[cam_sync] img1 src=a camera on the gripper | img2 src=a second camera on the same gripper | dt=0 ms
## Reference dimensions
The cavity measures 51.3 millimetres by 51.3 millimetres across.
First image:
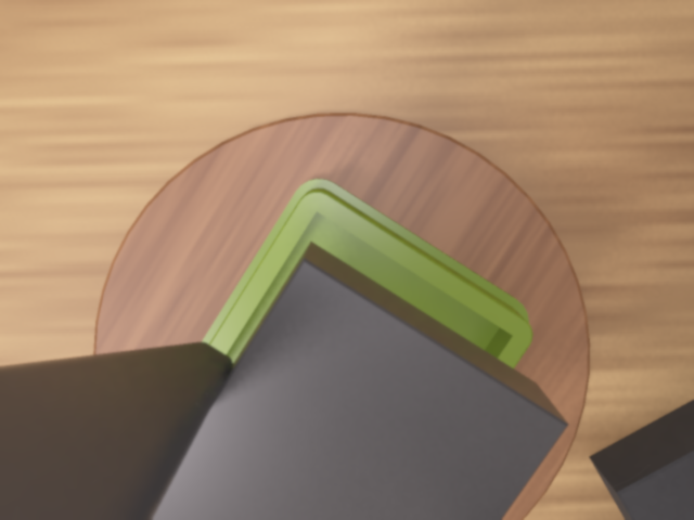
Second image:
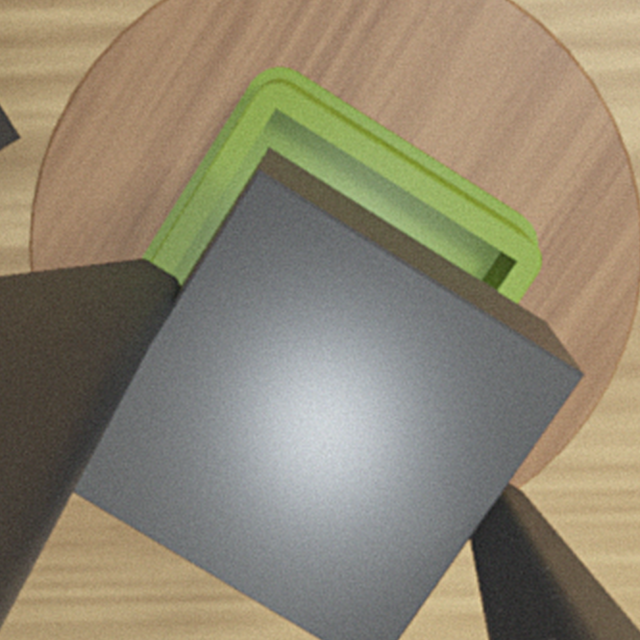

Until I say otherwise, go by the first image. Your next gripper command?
It's lined up and straight, so push it straight in.
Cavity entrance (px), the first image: (352, 369)
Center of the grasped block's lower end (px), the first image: (352, 420)
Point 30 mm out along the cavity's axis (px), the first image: (353, 413)
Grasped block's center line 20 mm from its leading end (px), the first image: (352, 463)
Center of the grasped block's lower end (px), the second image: (320, 368)
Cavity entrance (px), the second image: (320, 303)
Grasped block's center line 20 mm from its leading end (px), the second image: (319, 422)
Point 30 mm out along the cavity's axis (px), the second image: (319, 359)
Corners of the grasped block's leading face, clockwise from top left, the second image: (269, 146), (545, 320), (368, 578), (98, 415)
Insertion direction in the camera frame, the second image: [0.01, -0.14, 0.99]
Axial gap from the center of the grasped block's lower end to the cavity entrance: 34 mm
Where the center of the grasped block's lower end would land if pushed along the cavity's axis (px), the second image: (321, 303)
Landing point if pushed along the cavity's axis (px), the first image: (352, 369)
